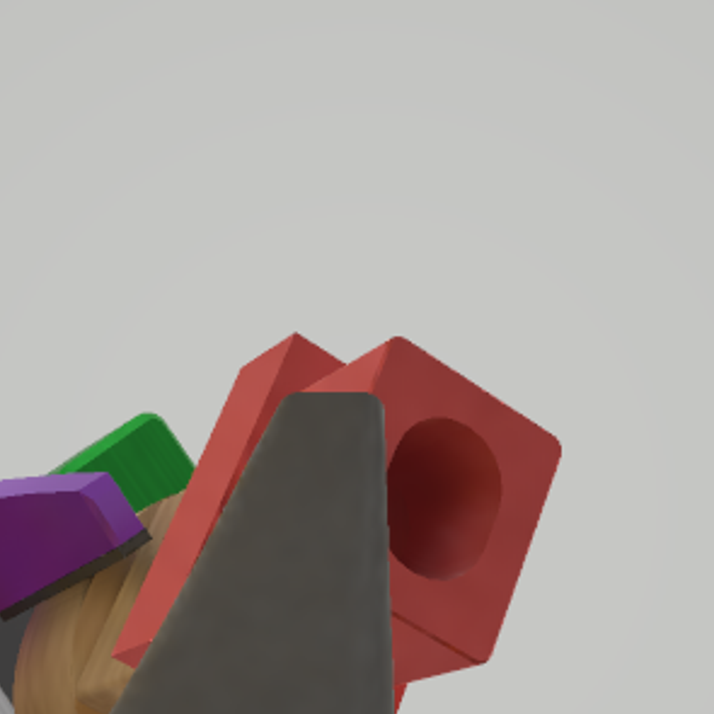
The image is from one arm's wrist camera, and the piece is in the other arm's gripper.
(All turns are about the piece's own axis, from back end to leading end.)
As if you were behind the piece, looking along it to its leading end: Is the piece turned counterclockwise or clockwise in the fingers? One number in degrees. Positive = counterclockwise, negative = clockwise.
-29.7

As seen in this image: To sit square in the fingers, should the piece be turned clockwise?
yes

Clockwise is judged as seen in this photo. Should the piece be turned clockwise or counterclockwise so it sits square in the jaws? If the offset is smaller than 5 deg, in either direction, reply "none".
clockwise

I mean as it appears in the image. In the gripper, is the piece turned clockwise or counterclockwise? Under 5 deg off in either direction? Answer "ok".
counterclockwise
